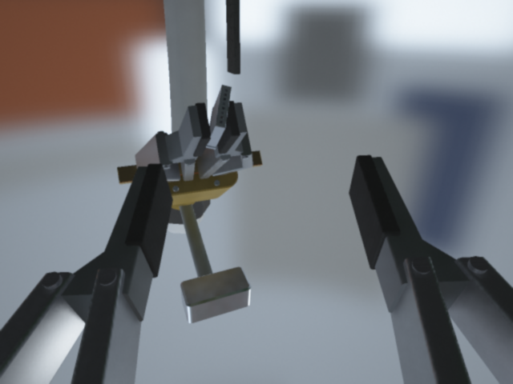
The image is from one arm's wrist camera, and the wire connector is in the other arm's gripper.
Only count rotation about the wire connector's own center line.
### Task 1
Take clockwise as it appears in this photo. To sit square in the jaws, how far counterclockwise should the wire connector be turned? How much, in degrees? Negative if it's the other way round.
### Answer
19
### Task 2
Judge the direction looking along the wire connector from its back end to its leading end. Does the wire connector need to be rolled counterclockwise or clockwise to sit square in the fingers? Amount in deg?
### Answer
Clockwise, 19°
